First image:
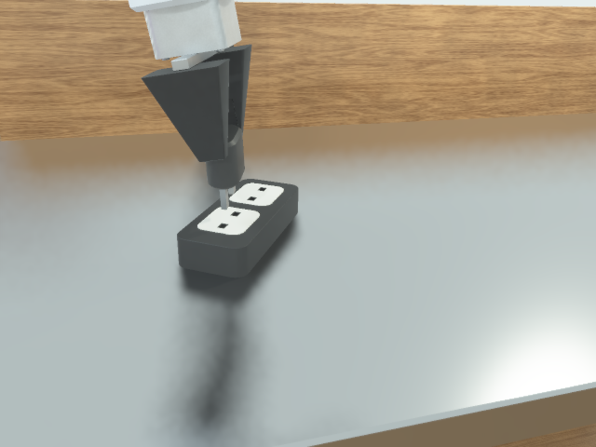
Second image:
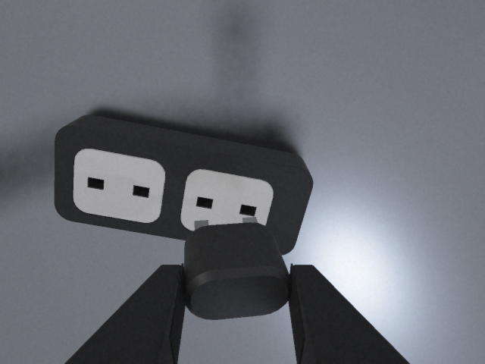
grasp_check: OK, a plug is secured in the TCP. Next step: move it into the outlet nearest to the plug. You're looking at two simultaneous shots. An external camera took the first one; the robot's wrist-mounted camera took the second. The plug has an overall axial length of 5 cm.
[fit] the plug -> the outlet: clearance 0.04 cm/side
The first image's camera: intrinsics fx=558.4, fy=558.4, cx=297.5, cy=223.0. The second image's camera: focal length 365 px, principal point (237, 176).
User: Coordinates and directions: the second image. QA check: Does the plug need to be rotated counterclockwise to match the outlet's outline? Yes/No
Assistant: No

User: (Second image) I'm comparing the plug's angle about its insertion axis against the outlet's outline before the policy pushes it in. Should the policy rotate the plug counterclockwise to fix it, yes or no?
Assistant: No.

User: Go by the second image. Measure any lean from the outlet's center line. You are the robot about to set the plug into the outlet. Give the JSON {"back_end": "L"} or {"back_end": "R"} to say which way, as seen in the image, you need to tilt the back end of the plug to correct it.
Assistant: {"back_end": "L"}

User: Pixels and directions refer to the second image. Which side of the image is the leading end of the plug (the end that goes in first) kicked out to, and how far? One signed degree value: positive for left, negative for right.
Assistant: 8°
